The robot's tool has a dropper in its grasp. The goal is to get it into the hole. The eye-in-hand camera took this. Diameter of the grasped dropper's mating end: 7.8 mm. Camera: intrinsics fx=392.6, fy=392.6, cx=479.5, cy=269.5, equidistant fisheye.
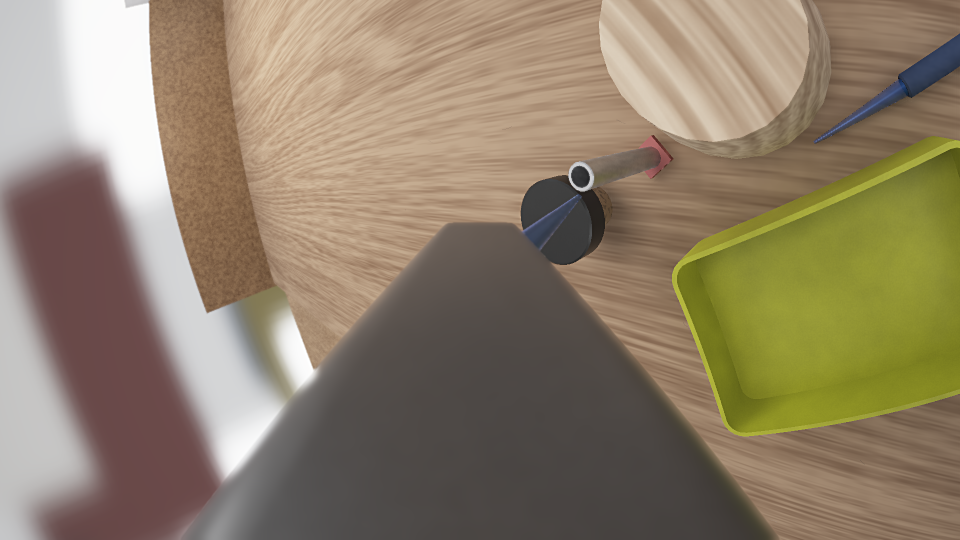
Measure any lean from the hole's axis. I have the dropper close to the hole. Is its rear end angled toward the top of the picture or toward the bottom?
Bottom

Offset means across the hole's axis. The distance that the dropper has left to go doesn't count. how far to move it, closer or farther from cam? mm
farther, 8.5 mm

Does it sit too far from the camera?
No.

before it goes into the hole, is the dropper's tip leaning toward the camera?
no

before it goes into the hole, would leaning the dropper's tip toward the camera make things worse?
no

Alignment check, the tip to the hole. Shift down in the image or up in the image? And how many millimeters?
Up, 6.5 mm

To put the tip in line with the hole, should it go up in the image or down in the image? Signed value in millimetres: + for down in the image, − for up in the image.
-6.5

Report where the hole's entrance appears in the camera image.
[580, 176]

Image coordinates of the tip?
[579, 196]

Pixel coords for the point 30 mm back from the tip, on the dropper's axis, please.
[546, 226]

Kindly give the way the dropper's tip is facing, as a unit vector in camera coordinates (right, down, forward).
[0.50, -0.42, 0.75]

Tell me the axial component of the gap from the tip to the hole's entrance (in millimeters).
17.0 mm

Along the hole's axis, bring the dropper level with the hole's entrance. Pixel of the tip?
[603, 187]

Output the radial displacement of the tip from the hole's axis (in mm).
10.7 mm
